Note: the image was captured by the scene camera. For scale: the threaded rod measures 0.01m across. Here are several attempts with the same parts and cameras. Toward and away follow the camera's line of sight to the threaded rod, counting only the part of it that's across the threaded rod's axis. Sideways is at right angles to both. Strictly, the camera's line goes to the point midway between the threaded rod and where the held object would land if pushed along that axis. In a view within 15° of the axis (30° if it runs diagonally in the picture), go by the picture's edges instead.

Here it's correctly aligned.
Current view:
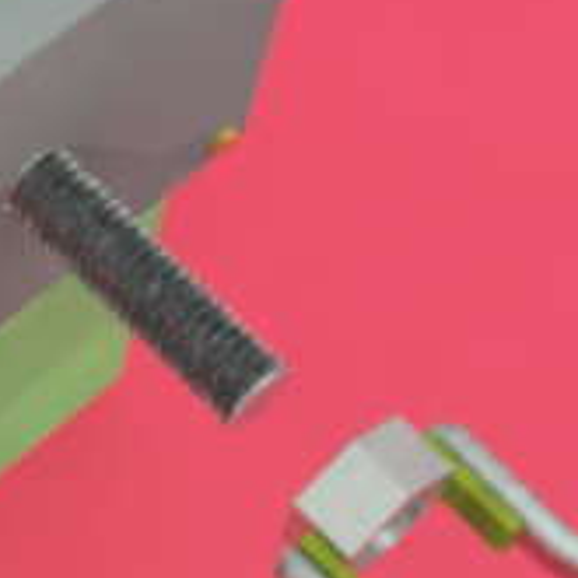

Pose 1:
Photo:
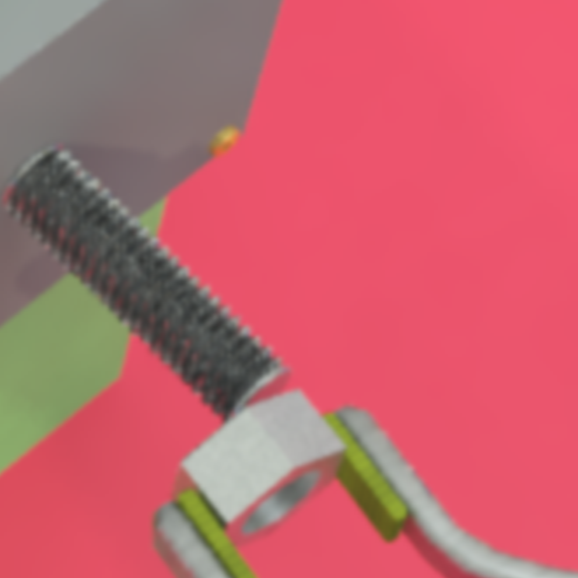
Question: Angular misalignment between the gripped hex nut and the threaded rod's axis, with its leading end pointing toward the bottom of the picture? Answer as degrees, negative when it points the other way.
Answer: -7
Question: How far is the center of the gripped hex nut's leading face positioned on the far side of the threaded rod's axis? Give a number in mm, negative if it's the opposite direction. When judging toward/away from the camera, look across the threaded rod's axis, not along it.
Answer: -2.4
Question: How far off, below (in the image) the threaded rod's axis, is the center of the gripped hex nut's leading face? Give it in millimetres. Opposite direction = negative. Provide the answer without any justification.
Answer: 5.5
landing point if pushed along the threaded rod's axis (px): [223, 432]
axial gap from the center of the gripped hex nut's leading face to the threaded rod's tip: 1.4 mm

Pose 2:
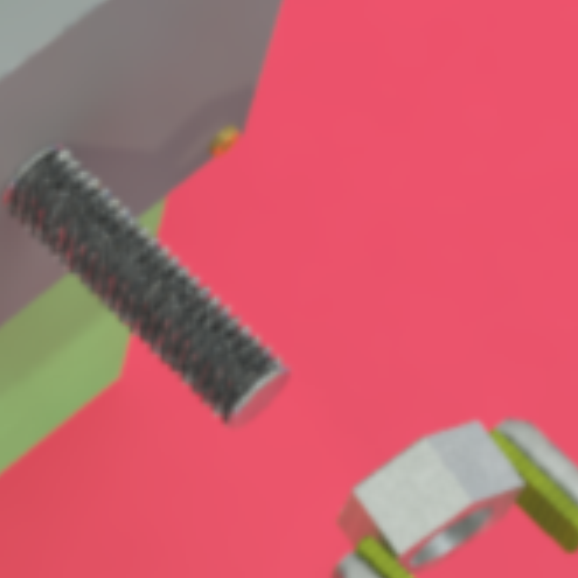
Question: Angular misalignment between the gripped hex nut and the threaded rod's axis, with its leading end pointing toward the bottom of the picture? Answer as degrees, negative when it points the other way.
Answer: -10
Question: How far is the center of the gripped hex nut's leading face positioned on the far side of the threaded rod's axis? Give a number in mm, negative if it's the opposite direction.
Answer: -8.8
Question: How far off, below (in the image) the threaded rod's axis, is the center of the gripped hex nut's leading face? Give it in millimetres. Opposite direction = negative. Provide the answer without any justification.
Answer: -5.4
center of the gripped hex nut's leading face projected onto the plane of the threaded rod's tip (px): [284, 353]
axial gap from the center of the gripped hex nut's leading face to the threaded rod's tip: 17.6 mm

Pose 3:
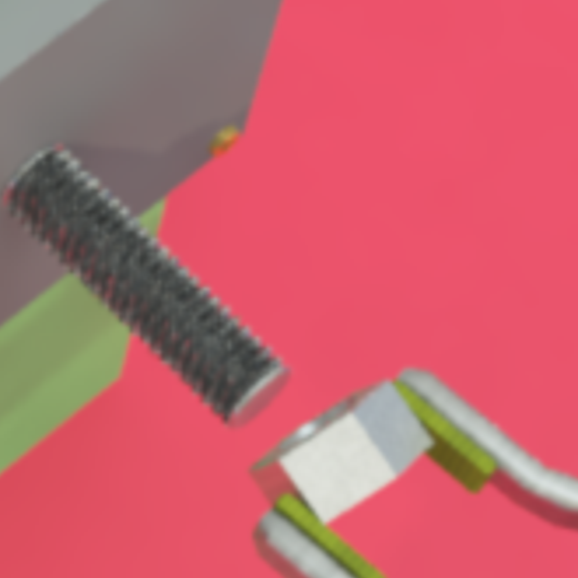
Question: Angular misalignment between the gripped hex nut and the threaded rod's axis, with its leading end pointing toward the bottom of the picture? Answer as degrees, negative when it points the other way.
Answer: -11
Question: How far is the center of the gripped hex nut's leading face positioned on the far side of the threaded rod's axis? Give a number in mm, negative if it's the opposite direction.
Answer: 1.0
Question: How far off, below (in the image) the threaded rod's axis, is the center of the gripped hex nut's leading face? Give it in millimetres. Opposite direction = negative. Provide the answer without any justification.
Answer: -2.3
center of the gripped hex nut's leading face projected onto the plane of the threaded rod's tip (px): [278, 386]
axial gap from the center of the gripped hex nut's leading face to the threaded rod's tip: 5.8 mm

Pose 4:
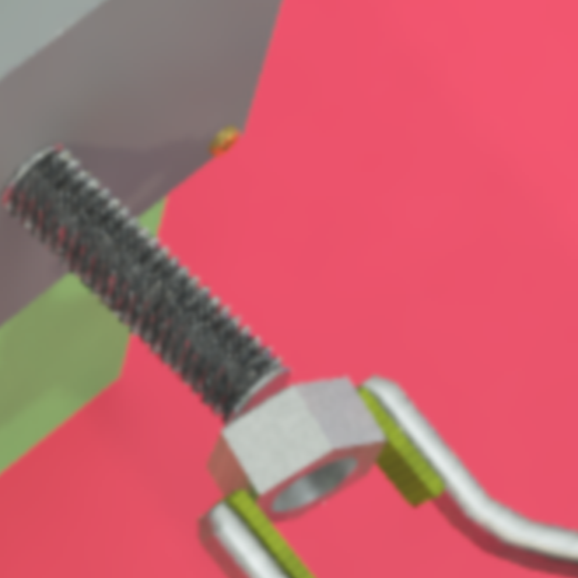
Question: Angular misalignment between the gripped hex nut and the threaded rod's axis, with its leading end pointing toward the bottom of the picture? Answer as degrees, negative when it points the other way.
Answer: -14
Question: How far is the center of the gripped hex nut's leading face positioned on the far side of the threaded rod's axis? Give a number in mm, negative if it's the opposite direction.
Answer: 1.3
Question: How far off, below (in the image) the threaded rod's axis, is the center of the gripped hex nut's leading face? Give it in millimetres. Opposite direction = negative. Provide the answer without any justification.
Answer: 0.5
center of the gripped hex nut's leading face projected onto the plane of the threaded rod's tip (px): [260, 405]
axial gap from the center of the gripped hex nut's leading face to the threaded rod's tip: 2.2 mm

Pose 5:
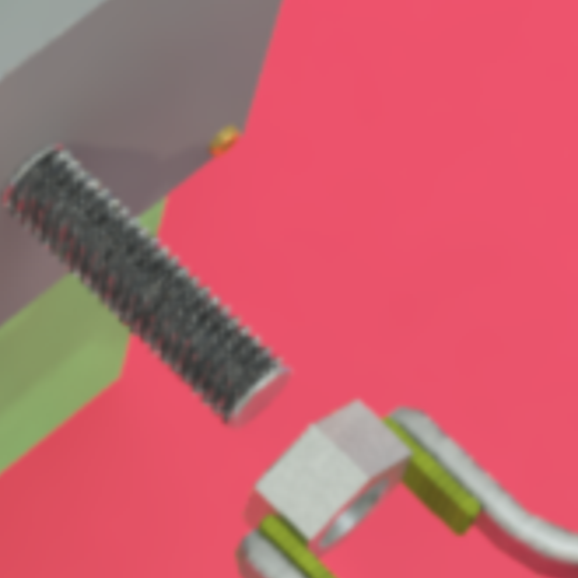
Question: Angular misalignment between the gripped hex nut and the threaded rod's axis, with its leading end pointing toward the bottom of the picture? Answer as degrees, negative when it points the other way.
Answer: 0
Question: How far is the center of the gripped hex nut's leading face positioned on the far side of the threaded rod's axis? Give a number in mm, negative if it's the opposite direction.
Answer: 3.9
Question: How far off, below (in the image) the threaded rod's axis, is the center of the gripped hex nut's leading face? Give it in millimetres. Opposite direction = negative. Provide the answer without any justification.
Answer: 1.7
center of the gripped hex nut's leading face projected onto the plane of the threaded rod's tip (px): [256, 416]
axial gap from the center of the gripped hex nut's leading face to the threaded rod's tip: 6.5 mm
